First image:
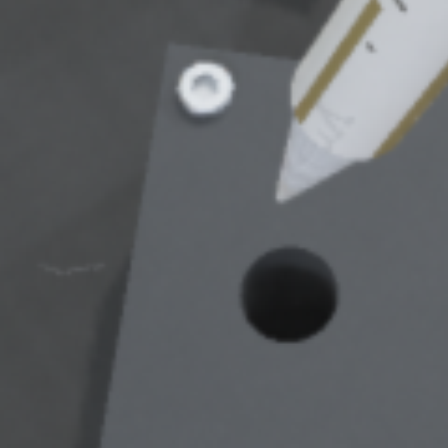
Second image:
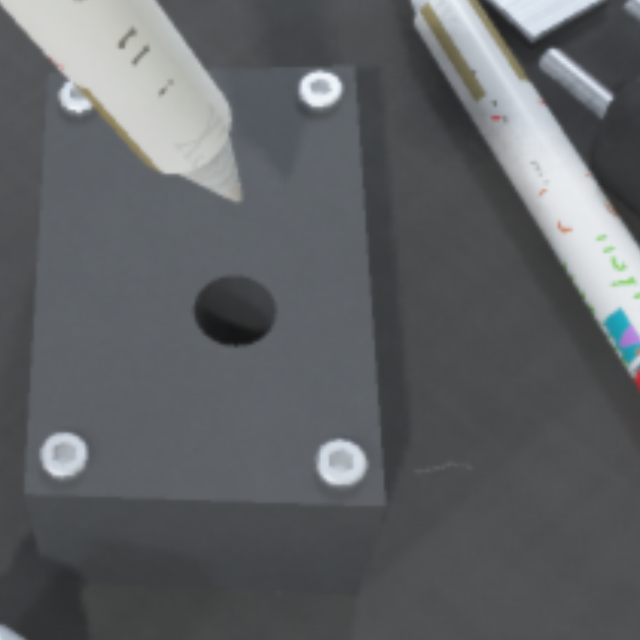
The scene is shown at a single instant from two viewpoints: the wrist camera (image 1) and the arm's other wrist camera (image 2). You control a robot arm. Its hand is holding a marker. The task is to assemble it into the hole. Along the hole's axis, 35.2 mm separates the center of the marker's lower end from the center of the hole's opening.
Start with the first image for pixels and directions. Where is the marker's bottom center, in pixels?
(281, 196)
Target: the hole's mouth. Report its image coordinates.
(289, 294)
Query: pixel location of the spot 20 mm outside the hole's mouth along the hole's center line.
(280, 257)
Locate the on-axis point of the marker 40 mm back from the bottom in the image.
(414, 15)
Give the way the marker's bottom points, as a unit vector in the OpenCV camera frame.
[-0.43, 0.36, 0.83]
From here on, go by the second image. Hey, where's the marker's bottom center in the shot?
(238, 198)
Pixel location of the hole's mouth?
(234, 310)
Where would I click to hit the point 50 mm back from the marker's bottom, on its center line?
(93, 17)
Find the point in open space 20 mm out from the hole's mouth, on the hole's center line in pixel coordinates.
(238, 240)
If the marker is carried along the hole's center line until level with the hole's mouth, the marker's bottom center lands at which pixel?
(231, 328)
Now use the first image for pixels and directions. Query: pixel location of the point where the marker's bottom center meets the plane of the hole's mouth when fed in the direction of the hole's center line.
(297, 271)
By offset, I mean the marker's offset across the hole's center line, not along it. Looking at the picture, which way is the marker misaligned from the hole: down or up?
Up
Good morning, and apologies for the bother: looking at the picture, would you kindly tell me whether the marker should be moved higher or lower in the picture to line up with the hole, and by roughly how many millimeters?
Lower, by 3 mm
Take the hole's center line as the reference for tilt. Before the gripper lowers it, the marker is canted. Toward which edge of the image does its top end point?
Right
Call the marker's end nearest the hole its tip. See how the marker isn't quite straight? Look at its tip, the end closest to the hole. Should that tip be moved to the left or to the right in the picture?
Right
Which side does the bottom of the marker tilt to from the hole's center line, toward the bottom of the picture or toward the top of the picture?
Down
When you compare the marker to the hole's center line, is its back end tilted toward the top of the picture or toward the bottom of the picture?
Up
